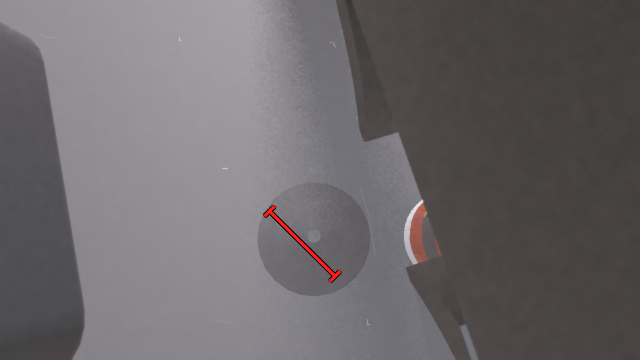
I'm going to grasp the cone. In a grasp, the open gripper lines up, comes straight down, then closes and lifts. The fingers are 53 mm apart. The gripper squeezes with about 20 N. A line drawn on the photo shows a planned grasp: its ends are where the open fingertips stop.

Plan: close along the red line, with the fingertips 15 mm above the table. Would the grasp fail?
Yes

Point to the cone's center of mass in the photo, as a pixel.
(313, 237)
